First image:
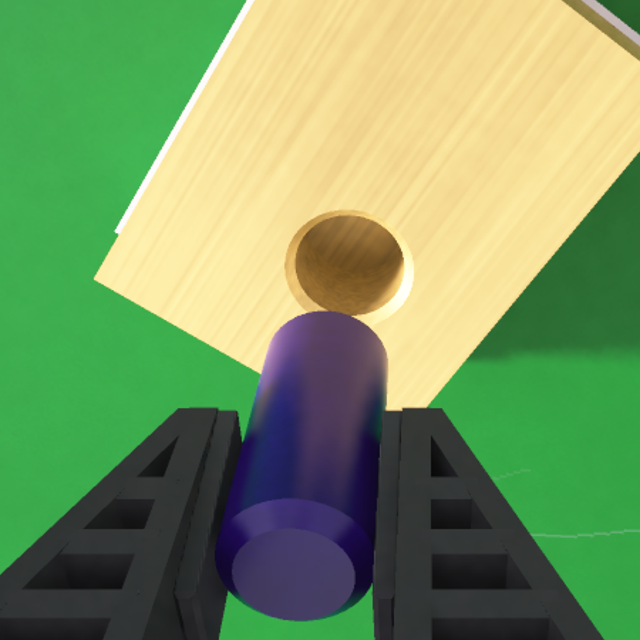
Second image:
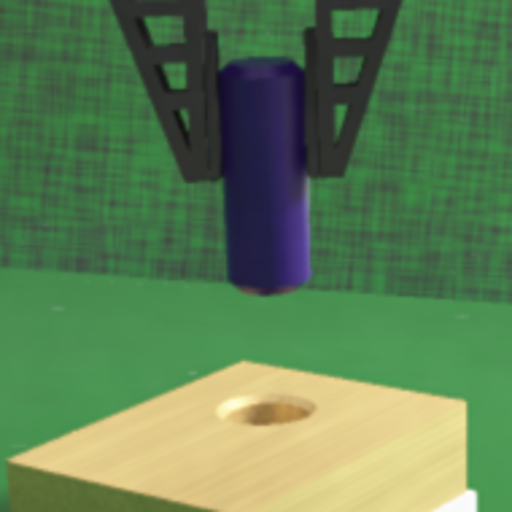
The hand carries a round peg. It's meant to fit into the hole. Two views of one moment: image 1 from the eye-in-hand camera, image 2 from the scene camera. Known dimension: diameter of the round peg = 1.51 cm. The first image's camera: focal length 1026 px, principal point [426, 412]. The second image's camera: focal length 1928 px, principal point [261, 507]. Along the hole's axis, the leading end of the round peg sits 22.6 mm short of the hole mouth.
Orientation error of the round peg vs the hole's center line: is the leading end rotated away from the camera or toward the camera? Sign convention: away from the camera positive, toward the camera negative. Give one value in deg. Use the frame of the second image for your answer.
0
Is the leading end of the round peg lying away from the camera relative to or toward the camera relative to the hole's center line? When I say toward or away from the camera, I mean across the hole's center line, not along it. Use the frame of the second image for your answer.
Away
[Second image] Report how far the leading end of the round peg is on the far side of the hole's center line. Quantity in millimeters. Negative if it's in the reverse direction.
+1.2
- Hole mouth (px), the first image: [349, 270]
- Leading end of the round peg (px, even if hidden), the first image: [328, 357]
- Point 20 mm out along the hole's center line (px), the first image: [339, 338]
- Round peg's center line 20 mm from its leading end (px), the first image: [313, 449]
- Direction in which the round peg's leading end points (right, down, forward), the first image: [0.00, -0.54, 0.84]
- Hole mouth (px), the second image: [266, 409]
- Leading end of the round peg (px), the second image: [269, 287]
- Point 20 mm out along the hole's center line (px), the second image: [262, 303]
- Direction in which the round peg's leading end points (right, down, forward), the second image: [0.04, 0.93, 0.36]
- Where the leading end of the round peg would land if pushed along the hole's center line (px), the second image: [273, 406]
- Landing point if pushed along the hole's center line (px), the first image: [341, 278]
